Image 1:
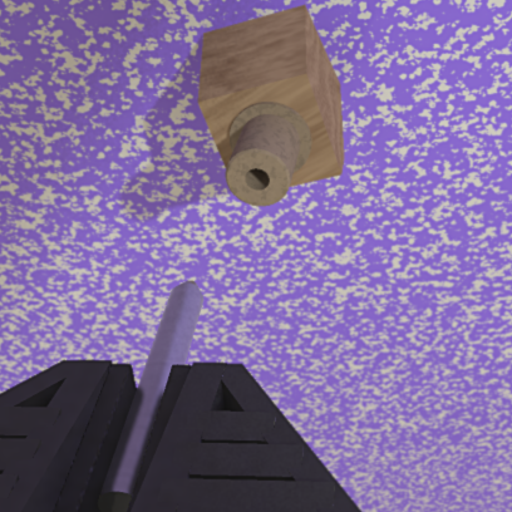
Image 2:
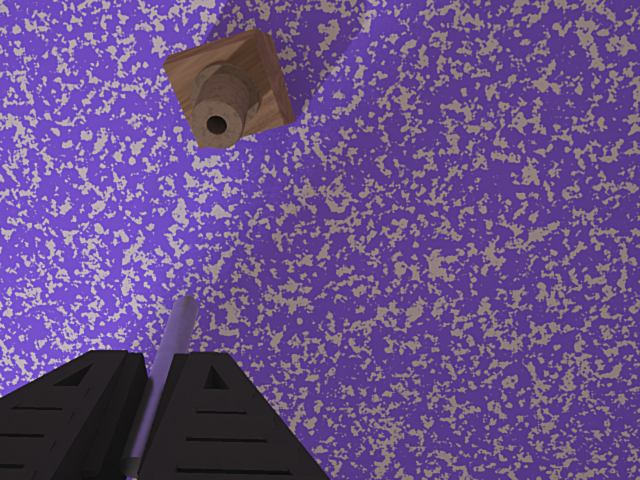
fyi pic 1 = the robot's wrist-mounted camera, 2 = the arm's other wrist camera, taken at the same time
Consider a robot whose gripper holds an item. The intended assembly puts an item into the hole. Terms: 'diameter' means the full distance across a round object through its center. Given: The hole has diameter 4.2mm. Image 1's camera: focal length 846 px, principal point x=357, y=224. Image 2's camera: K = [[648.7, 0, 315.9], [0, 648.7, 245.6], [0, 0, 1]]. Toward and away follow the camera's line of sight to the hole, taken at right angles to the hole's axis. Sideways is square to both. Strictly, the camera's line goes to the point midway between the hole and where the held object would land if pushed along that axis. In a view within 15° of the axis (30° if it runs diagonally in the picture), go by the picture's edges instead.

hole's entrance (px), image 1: x=257, y=179
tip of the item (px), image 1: x=190, y=285
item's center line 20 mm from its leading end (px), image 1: x=152, y=406
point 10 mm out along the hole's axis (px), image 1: x=247, y=209
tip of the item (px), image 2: x=189, y=298
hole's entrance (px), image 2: x=216, y=125
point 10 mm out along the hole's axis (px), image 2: x=210, y=147
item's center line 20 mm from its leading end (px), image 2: x=159, y=391
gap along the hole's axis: 44.0 mm
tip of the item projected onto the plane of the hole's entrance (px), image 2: x=221, y=166
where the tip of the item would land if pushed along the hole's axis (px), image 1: x=252, y=128
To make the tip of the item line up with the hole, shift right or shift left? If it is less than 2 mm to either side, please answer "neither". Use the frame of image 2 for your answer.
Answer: left
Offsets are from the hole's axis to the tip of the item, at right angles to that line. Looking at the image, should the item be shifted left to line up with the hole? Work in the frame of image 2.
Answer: Yes
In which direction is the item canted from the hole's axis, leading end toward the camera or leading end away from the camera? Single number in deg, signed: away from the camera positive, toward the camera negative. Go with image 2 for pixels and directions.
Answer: 1
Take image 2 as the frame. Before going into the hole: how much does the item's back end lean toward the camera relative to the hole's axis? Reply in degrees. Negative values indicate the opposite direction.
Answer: 1
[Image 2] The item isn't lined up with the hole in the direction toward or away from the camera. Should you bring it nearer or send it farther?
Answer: Nearer
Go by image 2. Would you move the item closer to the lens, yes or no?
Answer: Yes
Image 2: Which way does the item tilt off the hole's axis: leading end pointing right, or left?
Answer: right
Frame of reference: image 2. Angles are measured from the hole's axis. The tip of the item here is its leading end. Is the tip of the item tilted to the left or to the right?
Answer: The tip is tilted to the right.
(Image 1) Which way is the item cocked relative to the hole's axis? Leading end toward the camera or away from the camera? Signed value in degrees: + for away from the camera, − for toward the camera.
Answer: -1
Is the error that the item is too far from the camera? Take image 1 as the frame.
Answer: No
